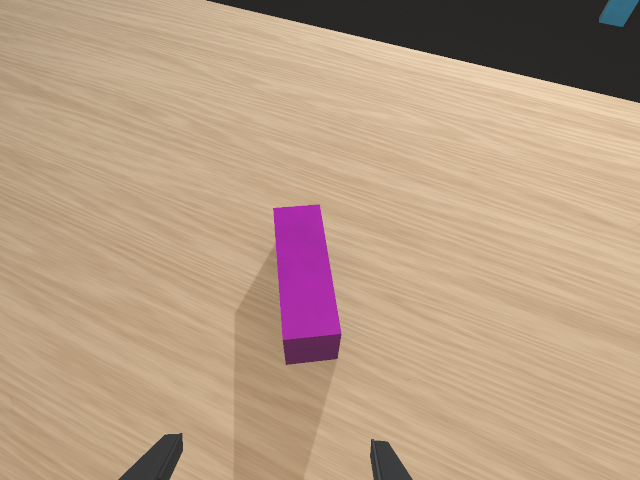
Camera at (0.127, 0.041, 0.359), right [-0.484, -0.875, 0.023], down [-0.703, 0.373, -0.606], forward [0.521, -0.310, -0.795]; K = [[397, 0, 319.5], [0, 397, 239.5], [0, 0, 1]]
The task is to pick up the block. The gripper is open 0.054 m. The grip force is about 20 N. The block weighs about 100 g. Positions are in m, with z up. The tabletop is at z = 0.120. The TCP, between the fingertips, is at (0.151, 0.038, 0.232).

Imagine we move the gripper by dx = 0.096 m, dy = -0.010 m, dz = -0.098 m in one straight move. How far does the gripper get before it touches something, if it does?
About 0.103 m

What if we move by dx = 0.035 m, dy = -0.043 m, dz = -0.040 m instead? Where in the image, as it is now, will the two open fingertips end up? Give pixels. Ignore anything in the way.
(276, 332) and (397, 336)

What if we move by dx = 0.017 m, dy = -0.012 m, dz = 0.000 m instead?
(203, 368) and (372, 374)

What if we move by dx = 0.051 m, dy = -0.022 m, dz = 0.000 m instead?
(198, 278) and (344, 283)

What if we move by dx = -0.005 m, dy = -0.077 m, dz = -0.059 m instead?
(383, 390) and (501, 394)
